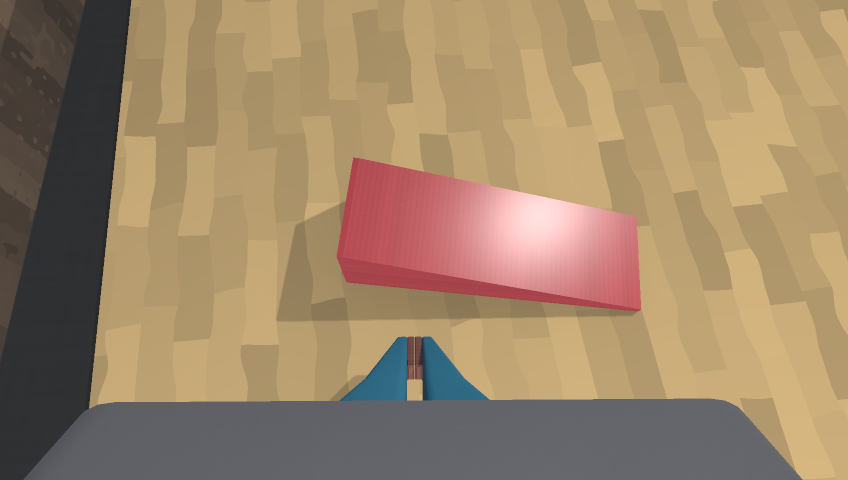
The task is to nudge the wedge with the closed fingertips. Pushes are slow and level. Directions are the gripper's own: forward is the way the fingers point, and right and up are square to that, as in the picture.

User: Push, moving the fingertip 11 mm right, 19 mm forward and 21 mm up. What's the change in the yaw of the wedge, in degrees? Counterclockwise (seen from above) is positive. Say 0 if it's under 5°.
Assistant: 0

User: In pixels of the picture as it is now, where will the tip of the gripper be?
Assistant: (447, 256)

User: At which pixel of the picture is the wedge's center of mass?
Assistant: (458, 237)
